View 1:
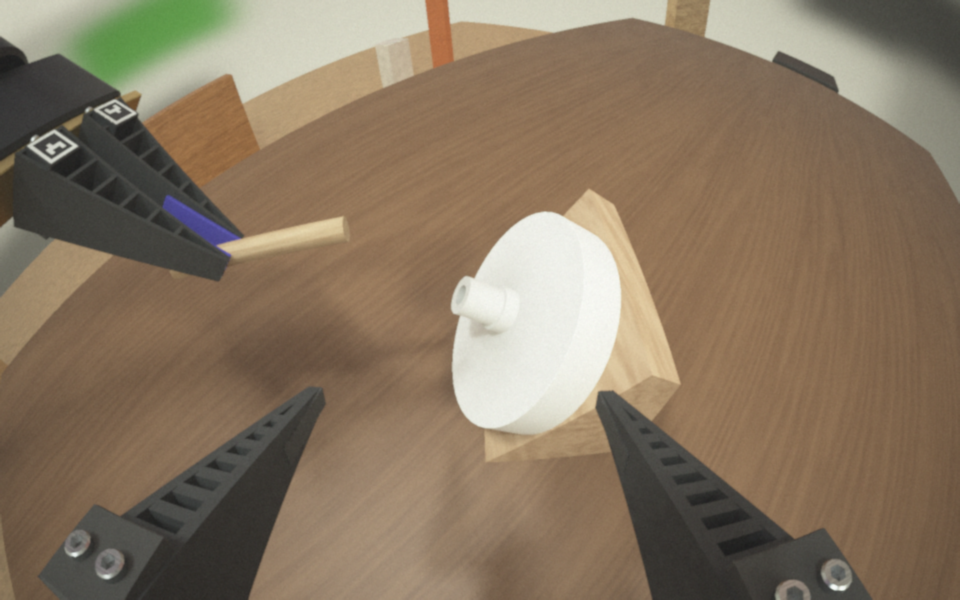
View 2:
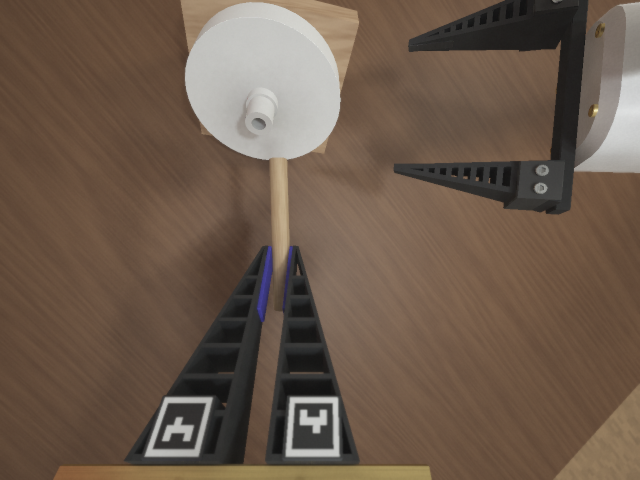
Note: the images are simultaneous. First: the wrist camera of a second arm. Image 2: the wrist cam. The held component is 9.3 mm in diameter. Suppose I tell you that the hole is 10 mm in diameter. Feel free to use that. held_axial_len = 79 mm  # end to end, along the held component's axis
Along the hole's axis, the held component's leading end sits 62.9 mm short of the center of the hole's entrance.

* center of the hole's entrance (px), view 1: (460, 294)
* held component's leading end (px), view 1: (346, 229)
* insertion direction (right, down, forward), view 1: [0.85, 0.31, 0.41]
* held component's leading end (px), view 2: (278, 159)
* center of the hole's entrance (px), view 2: (258, 124)
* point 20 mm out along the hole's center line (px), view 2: (255, 142)
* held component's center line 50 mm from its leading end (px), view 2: (281, 254)
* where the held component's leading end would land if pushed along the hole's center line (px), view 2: (286, 91)
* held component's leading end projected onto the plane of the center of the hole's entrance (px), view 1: (494, 286)

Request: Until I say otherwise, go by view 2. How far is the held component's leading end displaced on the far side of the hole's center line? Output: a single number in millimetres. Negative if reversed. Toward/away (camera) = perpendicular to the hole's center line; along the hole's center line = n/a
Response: -29.6

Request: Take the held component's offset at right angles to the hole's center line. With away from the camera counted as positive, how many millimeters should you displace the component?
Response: 29.6 mm

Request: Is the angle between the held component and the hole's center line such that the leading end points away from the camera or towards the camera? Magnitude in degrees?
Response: towards, 33°

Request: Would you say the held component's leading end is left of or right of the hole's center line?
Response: right

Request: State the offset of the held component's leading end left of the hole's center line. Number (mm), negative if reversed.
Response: -14.4
